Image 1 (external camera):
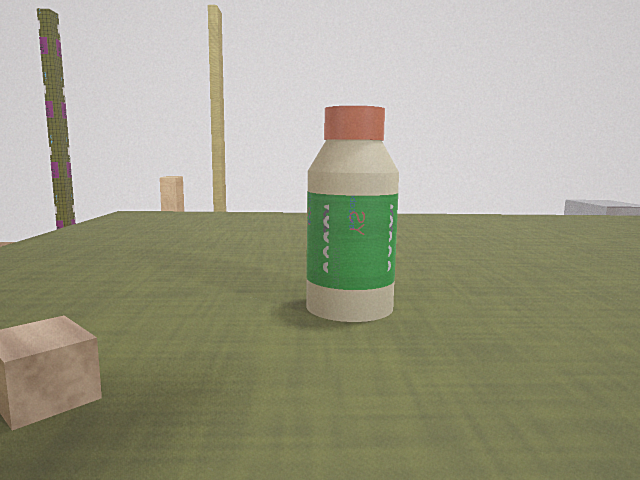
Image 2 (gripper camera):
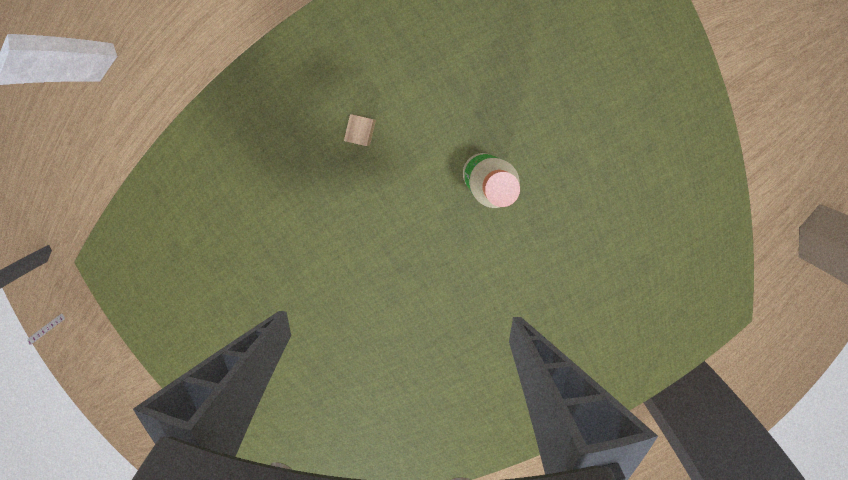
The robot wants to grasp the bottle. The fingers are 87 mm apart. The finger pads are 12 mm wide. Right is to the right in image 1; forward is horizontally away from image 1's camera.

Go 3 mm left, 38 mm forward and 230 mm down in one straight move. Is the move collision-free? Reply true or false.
false
